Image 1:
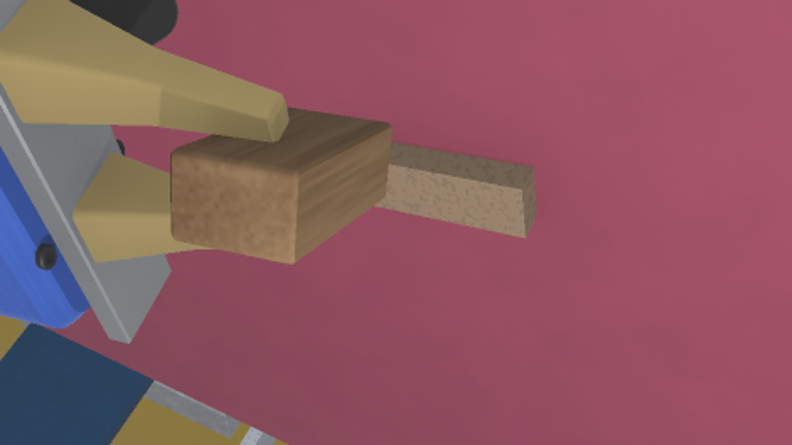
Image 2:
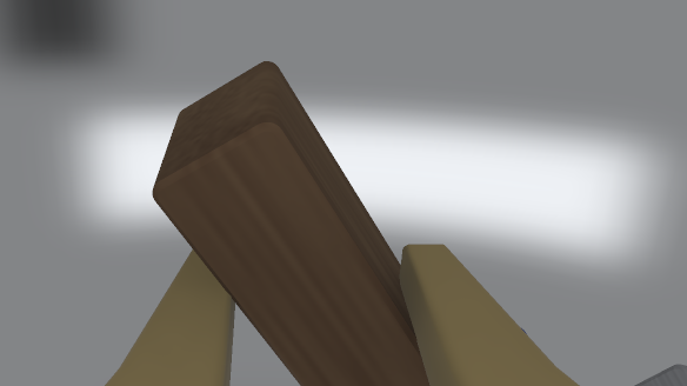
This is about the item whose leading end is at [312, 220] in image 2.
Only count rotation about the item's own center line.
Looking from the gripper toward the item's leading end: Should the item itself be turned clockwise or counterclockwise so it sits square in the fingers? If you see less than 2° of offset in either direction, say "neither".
Clockwise
